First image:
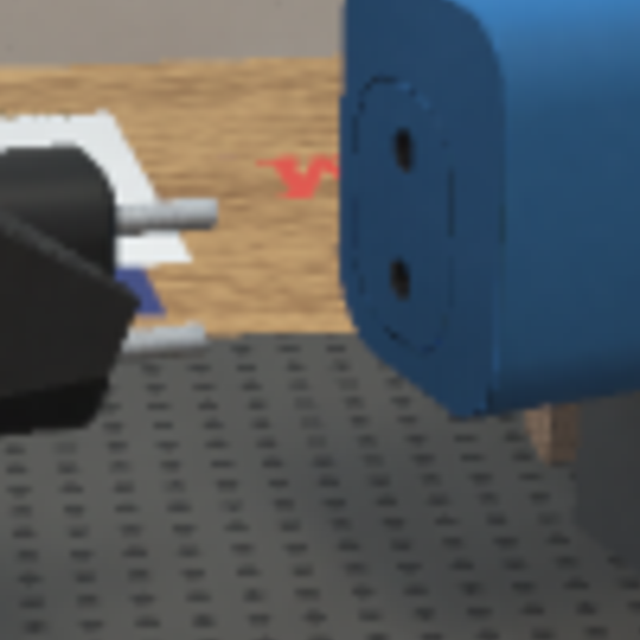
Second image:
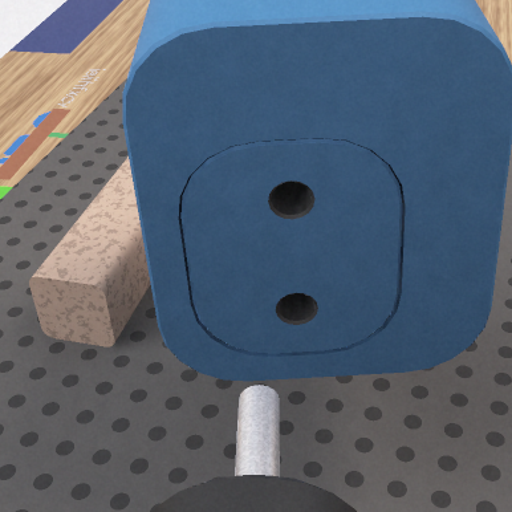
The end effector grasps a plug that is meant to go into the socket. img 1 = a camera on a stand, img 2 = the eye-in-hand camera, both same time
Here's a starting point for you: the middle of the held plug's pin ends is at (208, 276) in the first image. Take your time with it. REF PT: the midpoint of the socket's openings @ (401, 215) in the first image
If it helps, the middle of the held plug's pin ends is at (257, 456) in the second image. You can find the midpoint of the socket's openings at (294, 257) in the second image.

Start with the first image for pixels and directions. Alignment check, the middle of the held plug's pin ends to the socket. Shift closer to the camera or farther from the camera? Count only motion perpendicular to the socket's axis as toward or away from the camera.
closer
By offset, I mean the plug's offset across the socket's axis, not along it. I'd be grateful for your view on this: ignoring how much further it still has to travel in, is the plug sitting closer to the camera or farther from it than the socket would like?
farther
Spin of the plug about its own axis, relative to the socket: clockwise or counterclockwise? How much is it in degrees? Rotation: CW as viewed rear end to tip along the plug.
clockwise, 5°
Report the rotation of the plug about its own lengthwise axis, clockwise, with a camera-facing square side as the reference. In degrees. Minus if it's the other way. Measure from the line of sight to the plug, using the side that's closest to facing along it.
26
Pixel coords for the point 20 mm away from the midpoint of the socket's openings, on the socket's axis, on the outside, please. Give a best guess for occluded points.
(273, 233)
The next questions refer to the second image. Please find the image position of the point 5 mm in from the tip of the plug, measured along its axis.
(256, 493)
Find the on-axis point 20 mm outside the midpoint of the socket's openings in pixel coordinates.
(300, 363)
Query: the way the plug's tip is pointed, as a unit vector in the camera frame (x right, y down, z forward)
[-0.02, -0.51, 0.86]
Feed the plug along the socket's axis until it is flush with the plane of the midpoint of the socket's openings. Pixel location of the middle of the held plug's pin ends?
(257, 299)
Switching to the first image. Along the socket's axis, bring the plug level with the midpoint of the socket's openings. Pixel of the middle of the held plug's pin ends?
(382, 251)
